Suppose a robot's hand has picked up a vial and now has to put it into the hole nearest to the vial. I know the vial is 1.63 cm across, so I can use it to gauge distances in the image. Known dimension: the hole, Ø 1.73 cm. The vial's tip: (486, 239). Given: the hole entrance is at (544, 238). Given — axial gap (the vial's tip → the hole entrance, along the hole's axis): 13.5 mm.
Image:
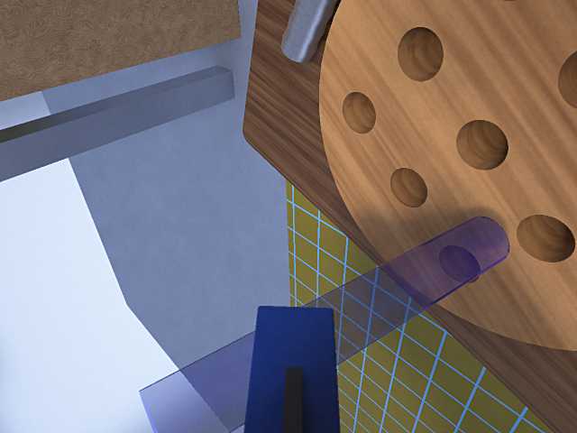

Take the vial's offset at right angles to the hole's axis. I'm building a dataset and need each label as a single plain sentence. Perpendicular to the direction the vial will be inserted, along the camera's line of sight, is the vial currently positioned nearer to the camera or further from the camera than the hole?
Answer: It is positioned further from the camera.
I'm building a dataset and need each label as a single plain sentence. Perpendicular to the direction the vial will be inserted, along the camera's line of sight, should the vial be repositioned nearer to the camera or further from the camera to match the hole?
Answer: It should be repositioned nearer to the camera.
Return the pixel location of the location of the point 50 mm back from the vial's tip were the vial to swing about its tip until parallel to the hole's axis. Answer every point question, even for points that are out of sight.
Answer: (393, 328)
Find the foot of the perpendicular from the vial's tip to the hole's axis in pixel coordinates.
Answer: (526, 259)
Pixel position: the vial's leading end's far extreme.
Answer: (475, 252)
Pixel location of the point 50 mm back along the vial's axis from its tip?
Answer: (373, 303)
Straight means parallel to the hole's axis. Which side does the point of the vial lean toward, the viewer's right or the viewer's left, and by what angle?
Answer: The viewer's right, 8.9°
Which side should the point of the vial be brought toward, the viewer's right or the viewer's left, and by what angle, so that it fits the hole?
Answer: The viewer's left, 8.9°
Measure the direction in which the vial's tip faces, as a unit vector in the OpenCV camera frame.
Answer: [0.82, -0.32, 0.47]
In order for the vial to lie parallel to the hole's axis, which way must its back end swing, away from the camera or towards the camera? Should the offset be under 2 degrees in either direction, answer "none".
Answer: none
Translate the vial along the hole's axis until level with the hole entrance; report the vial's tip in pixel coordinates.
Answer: (506, 220)
